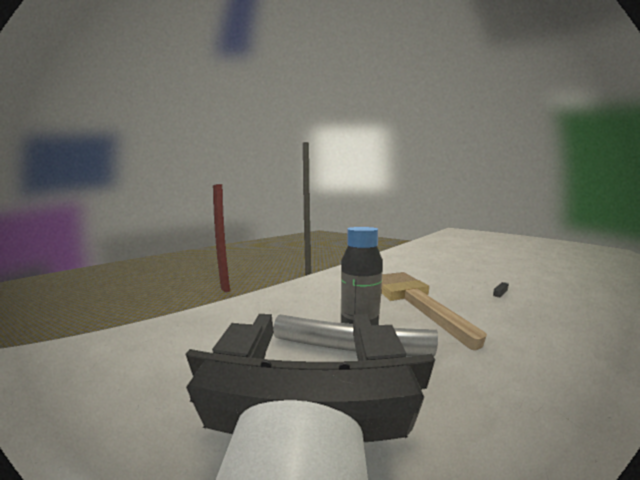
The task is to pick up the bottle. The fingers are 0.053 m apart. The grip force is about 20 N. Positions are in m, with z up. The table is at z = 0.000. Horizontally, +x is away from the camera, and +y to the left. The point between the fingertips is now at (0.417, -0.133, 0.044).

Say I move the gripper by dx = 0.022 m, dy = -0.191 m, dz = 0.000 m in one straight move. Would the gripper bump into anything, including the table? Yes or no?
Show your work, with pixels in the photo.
Path of the gripper's tip: (312, 324) to (514, 290)
Height above the table: 0.044 m to 0.044 m
Nothing is in the way.
Answer: No

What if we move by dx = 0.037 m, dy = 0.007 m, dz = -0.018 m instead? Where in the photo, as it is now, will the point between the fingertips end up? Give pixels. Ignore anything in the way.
(306, 321)

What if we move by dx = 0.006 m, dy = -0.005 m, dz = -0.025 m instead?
(321, 349)

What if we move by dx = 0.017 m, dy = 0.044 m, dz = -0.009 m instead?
(255, 321)

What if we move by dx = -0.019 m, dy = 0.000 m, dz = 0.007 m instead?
(311, 330)
